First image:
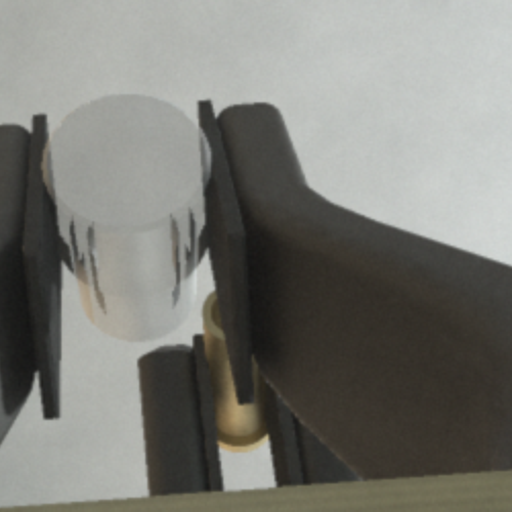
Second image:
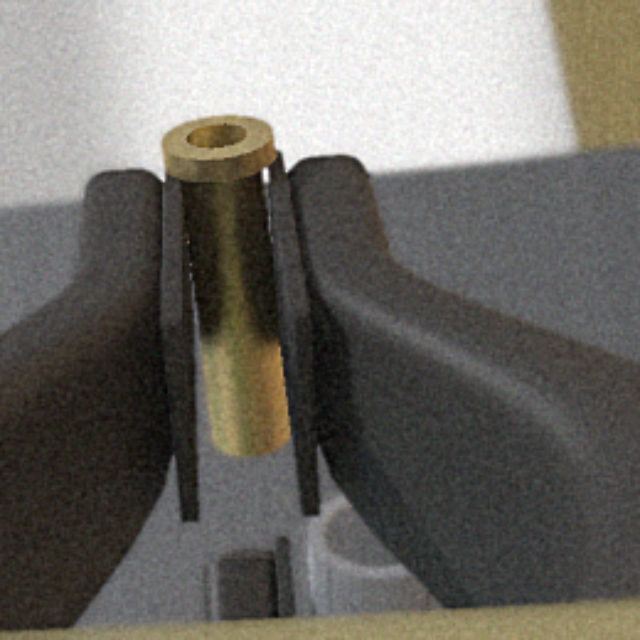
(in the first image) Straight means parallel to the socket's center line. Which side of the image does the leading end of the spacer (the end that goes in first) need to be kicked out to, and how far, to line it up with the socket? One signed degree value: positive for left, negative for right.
-2°
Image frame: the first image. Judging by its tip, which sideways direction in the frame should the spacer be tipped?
Right
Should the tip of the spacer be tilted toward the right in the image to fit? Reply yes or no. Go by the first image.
yes
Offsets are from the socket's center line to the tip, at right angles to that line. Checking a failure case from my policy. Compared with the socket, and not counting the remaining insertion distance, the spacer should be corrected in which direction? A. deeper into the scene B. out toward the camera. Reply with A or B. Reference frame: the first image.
B
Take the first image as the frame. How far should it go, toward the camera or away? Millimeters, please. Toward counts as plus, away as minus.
+2.3 mm
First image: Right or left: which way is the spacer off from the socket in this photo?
It's off to the right.
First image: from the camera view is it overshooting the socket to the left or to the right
to the right
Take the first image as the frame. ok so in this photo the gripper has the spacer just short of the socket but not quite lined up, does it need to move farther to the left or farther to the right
farther to the left
